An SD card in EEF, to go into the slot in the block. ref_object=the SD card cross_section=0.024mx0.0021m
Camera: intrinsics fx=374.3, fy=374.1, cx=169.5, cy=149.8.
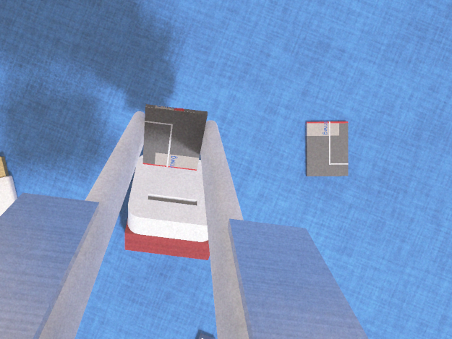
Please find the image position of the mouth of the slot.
(172, 199)
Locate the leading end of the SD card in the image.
(169, 165)
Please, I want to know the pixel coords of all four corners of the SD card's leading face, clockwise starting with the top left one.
(143, 161), (196, 167), (196, 170), (142, 164)
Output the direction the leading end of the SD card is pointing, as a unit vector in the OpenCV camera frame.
[-0.08, 0.71, 0.70]
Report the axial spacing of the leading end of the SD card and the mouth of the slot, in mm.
29
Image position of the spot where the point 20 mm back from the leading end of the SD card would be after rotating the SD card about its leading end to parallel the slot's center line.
(174, 132)
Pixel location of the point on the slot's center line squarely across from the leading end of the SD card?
(178, 160)
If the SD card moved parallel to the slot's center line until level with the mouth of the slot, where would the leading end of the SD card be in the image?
(165, 205)
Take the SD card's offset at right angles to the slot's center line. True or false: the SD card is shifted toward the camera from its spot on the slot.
True
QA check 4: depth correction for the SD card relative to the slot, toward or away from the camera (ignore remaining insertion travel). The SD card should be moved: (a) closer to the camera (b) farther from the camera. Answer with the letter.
b
